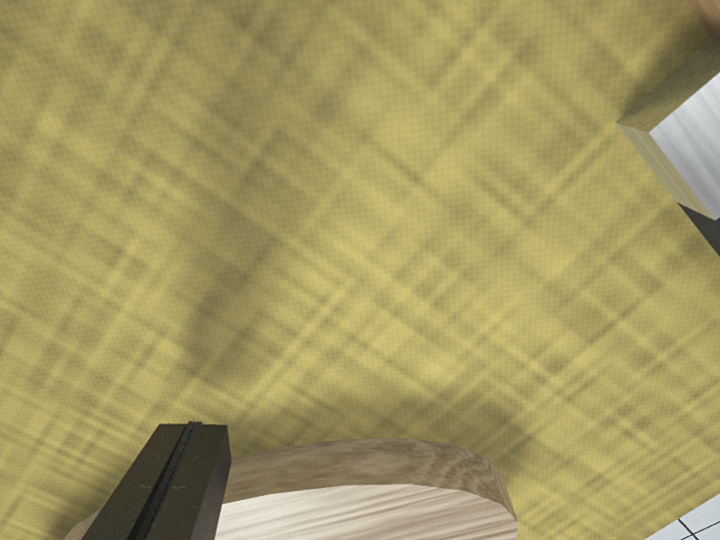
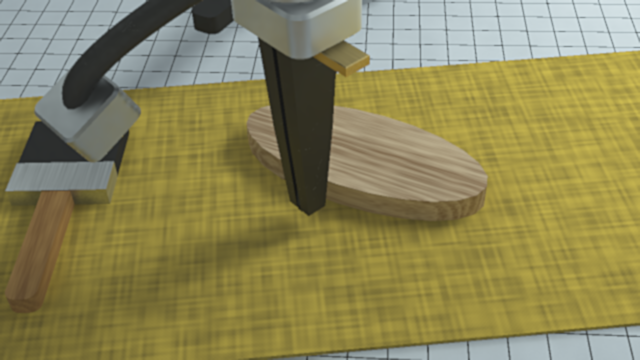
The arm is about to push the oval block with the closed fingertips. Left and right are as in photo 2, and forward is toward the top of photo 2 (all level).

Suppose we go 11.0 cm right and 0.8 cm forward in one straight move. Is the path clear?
No.
